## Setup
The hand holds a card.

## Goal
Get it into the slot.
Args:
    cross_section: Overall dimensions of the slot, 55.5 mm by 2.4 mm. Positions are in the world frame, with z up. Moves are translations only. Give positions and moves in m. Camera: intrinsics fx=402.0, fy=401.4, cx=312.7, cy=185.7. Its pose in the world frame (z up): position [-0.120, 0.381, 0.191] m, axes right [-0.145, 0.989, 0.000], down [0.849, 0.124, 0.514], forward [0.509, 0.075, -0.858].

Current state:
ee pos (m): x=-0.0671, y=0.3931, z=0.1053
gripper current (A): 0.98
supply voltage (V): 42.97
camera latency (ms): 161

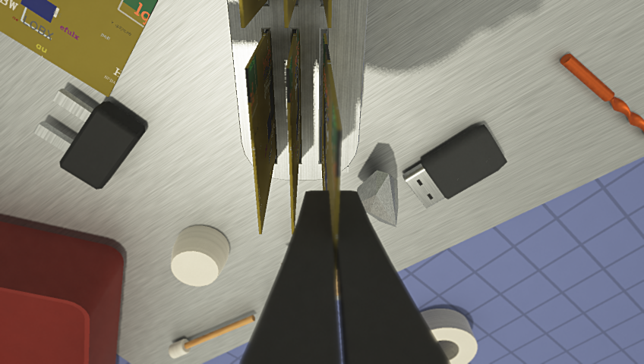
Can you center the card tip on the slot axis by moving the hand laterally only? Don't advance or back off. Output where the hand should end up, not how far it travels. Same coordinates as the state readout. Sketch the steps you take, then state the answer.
Now at x=-0.0671, y=0.3931, z=0.1053
Move by x=0.0007, y=0.0001, z=0.0000
x: -0.0671 + 0.0007 = -0.0664
y: 0.3931 + 0.0001 = 0.3932
z: 0.1053 + 0.0000 = 0.1053
Answer: x=-0.0664, y=0.3932, z=0.1053
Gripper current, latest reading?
0.98 A
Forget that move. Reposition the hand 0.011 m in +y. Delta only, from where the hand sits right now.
x=0.0000, y=0.0110, z=0.0000
